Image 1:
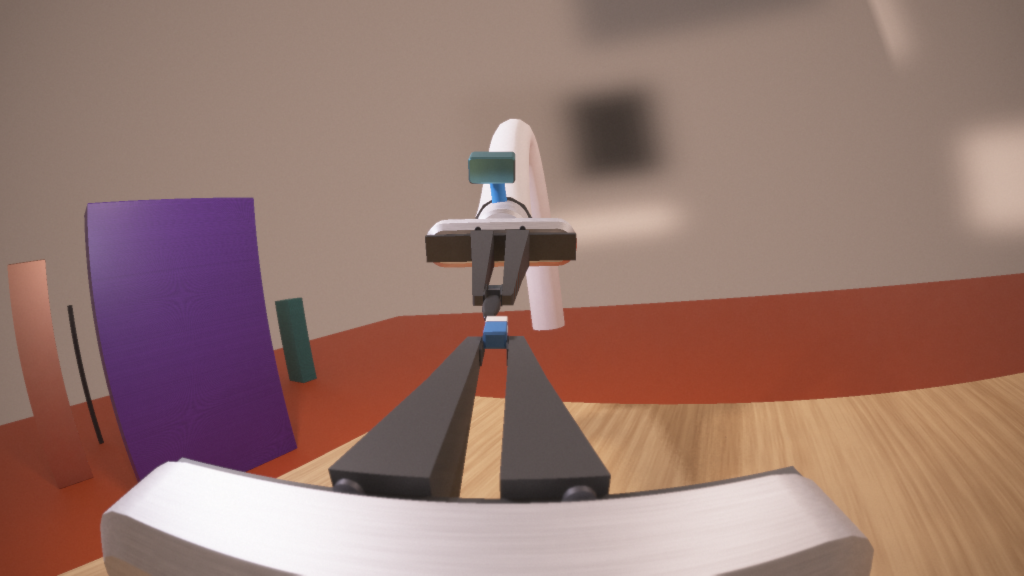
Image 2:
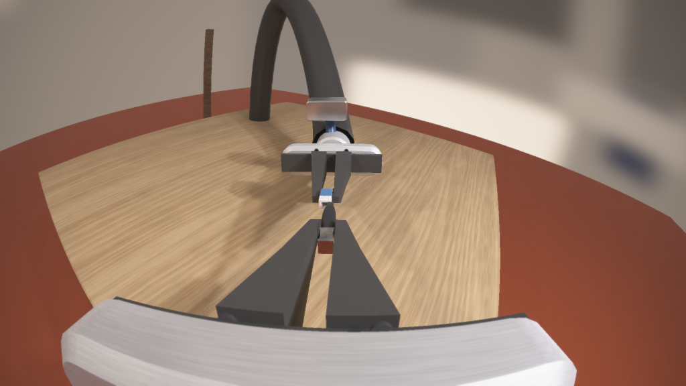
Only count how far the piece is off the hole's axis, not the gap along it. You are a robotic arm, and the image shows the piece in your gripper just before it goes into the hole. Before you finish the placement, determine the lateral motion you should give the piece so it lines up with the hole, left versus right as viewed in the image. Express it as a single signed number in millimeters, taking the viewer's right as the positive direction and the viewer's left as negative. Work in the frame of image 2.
-3.8 mm

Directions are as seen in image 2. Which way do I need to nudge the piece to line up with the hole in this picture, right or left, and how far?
Left, 3.8 mm

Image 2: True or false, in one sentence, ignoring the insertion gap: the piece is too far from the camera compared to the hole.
False, it is not too far from the camera.

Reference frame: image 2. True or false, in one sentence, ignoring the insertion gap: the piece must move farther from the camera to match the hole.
True, it must move farther from the camera.
